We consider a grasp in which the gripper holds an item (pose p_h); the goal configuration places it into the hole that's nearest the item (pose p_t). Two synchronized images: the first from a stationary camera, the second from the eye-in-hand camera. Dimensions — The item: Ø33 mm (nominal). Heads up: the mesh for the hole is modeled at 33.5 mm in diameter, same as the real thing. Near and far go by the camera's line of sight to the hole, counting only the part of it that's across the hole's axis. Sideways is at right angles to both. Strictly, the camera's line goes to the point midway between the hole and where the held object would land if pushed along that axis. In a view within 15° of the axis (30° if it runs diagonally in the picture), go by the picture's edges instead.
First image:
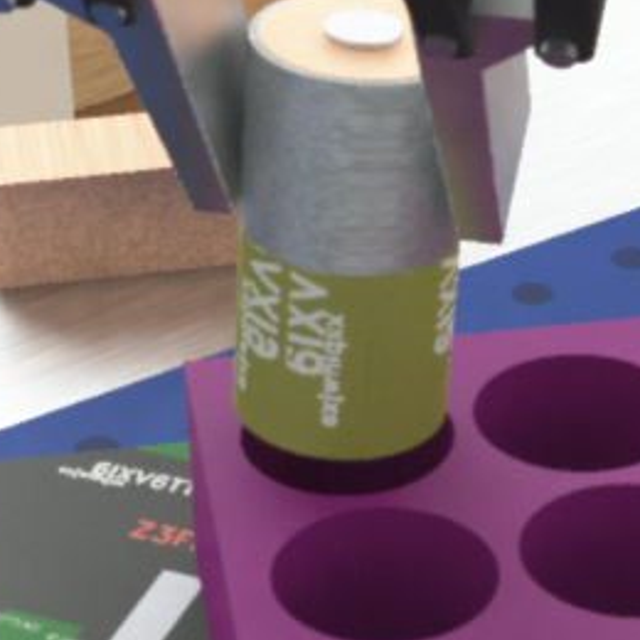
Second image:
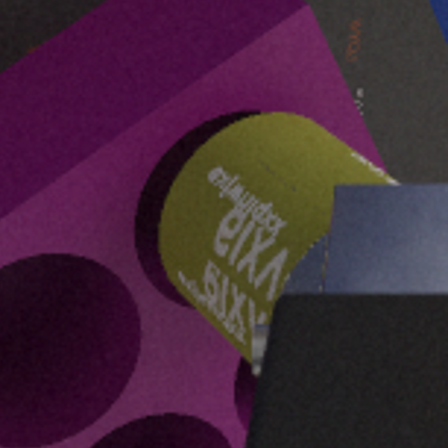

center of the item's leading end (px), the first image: (339, 404)
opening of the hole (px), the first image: (347, 434)
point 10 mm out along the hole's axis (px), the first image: (346, 379)
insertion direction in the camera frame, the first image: [0.03, 0.77, 0.63]
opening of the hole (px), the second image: (233, 213)
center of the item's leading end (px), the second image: (254, 212)
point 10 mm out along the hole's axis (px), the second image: (263, 239)
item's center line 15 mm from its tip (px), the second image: (306, 257)
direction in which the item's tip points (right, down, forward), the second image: [-0.59, -0.40, 0.70]
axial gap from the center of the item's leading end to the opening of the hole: 4 mm
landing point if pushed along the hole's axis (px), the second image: (241, 201)
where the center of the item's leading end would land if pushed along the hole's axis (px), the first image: (339, 427)
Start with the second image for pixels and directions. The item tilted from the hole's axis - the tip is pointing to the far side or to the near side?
near side
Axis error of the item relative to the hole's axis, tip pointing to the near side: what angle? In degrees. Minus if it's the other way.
5
